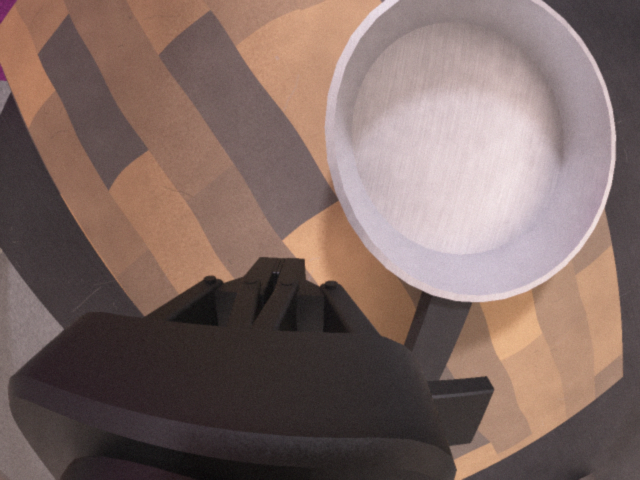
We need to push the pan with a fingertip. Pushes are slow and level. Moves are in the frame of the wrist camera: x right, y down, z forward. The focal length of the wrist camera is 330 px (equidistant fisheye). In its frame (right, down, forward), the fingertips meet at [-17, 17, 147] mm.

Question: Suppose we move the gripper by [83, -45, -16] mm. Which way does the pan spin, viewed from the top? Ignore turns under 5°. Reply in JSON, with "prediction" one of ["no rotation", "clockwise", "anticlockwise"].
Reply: {"prediction": "no rotation"}
